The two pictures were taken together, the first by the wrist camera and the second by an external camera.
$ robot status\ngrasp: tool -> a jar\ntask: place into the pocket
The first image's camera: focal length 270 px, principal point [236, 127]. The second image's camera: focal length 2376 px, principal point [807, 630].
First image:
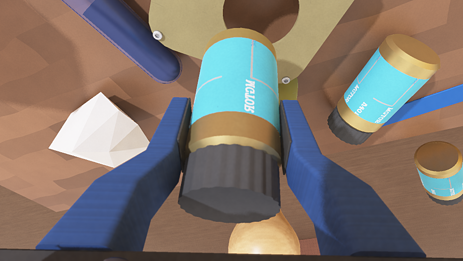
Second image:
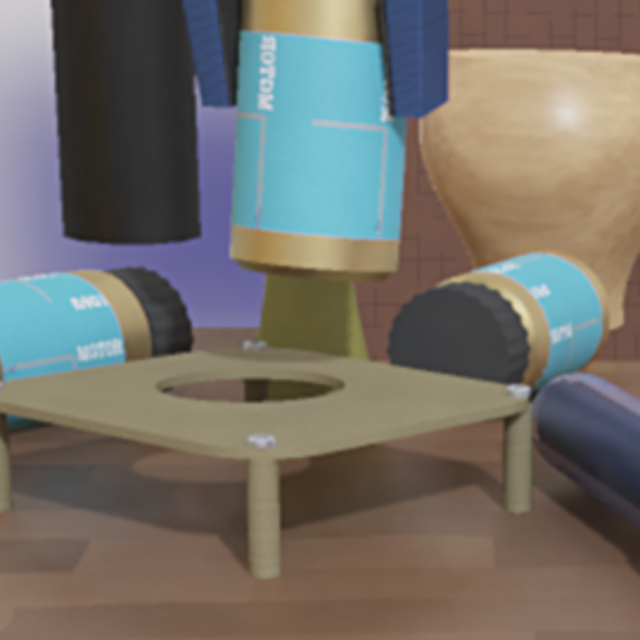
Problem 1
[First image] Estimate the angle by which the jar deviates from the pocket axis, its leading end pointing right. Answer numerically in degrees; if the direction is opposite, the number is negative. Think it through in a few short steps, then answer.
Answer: Leading end at [240, 56]
50 mm back along its center line: [232, 163]
If it were straight, that would be at [239, 154]
The difference has a component of 8.4 px left
At about 3.31 px/mm, that's 8.4 / 3.31 = 2.5 mm
Its rear end leans asin(2.5 / 50) = 3° that way, so its leading end points right
Final answer: 3
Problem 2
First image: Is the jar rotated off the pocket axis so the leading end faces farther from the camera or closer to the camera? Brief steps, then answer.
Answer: Leading end at [240, 56]
50 mm back along its center line: [232, 163]
If it were straight, that would be at [239, 154]
The difference has a component of 9.0 px farther from the camera
At about 1.93 px/mm, that's 9.0 / 1.93 = 4.7 mm
Its rear end leans asin(4.7 / 50) = 5° that way, so its leading end points closer to the camera
Final answer: Closer
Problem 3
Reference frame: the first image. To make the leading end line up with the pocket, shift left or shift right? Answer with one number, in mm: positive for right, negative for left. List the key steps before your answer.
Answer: Leading end at [240, 56], pocket at [260, 14]
Gap along the axis ≈ 19.7 mm
Pushed straight in, it lands at [240, 32]
Its miss has a component of 21.2 px left
Scale that way ≈ 2.21 px/mm
Offset = 21.2 / 2.21 = 9.6 mm
Final answer: 9.6
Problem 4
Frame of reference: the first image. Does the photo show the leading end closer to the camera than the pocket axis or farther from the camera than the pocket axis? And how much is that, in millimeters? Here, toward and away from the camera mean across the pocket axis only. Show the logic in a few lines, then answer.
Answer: The first image: leading end at [240, 56], pocket at [260, 14]
The second image: leading end at [313, 274], pocket at [250, 385]
Let g be the gap along the axis, d the offset away from the first image's camera, and s the offset to the right in the first image
s ≈ -9.6 mm
In the first image it looks 15.0 mm out along the axis: 0.44 g + 0.9 d + 0.08 s = 15.0
In the second image it looks 20.1 mm out along the axis: 0.98 g + 0.17 d + 0.07 s = 20.1
Solving: g = 19.8 mm, d = 7.8 mm
Final answer: 7.8 mm farther
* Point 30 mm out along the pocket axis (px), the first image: [264, 52]
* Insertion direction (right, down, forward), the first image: [0.01, -0.75, 0.66]
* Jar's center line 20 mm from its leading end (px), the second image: [319, 162]
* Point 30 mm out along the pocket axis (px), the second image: [245, 219]
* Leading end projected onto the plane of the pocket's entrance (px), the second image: [316, 380]
